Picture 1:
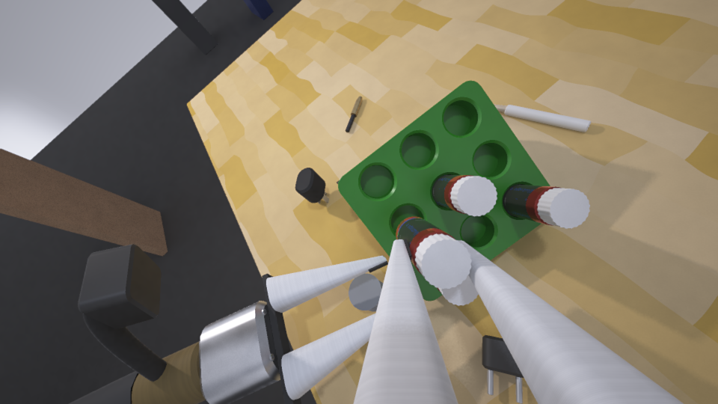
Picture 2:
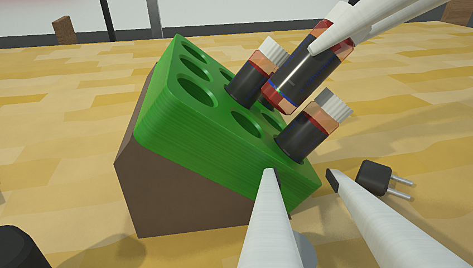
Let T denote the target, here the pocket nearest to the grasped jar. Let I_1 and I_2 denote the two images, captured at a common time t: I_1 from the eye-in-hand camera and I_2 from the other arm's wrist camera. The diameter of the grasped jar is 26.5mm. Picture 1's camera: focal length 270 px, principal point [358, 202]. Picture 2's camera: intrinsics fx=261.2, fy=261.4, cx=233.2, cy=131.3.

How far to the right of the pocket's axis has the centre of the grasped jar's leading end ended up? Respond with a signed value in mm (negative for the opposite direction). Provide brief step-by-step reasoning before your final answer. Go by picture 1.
Leading end at [413, 233], pocket at [408, 222]
Gap along the axis ≈ 22.1 mm
Pushed straight in, it lands at [407, 227]
Its miss has a component of 0.2 px to the left
Scale that way ≈ 1.21 px/mm
Offset = 0.2 / 1.21 = 0.2 mm
=> -0.2
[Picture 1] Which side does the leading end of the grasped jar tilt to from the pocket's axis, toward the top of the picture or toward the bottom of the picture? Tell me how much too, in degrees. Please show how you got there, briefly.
Leading end at [413, 233]
50 mm back along its center line: [434, 253]
If it were straight, that would be at [431, 253]
The difference has a component of 0.2 px toward the bottom of the picture
At about 1.74 px/mm, that's 0.2 / 1.74 = 0.1 mm
Its rear end leans asin(0.1 / 50) = 0° that way
=> 0 degrees
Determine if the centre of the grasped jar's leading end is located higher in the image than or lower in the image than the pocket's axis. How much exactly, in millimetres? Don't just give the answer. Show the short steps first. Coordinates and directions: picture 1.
Leading end at [413, 233], pocket at [408, 222]
Gap along the axis ≈ 22.1 mm
Pushed straight in, it lands at [407, 227]
Its miss has a component of 5.6 px toward the bottom of the picture
Scale that way ≈ 1.2 px/mm
Offset = 5.6 / 1.2 = 4.7 mm
=> lower, 4.7 mm
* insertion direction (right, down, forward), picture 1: [0.00, -0.10, 0.99]
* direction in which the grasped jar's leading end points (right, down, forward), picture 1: [-0.04, -0.10, 0.99]
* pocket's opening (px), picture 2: [247, 122]
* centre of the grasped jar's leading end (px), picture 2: [273, 103]
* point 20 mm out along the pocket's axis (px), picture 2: [266, 101]
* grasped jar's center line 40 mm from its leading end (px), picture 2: [318, 55]
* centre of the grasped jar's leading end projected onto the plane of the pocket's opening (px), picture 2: [252, 127]
